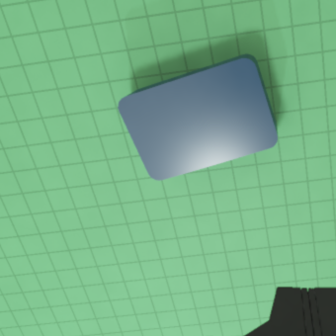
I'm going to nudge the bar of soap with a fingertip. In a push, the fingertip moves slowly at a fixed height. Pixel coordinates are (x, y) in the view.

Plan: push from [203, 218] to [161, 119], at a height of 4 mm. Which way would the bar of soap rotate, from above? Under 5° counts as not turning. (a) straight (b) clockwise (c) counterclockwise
b
